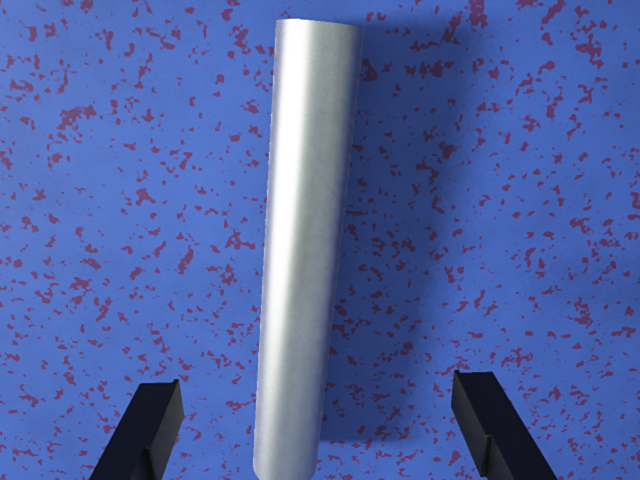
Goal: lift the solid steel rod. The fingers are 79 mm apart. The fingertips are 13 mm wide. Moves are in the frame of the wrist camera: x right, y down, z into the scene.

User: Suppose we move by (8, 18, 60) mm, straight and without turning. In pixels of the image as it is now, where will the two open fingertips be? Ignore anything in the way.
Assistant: (244, 391) and (432, 385)

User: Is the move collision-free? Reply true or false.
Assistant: true
